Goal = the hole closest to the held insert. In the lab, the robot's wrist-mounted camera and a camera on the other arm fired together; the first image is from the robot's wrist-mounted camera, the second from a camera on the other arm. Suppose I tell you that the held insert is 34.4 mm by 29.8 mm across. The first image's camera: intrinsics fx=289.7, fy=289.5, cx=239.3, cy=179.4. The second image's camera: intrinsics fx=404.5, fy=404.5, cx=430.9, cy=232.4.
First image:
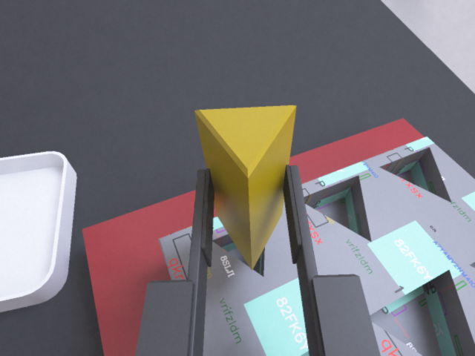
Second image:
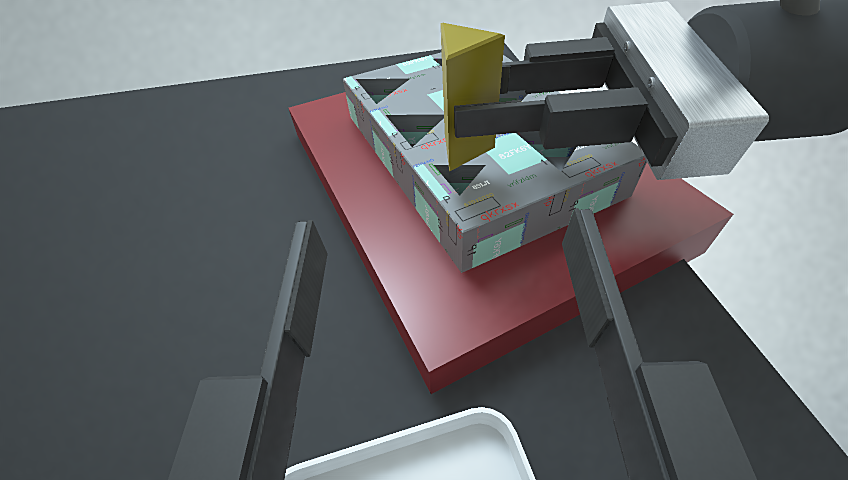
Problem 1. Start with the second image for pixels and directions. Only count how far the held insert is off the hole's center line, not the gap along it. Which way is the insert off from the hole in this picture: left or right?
right
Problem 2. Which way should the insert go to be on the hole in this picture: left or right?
left
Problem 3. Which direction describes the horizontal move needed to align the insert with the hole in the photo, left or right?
Left
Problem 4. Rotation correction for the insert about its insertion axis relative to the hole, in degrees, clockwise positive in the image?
-24
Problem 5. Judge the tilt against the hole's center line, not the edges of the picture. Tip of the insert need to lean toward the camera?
Yes
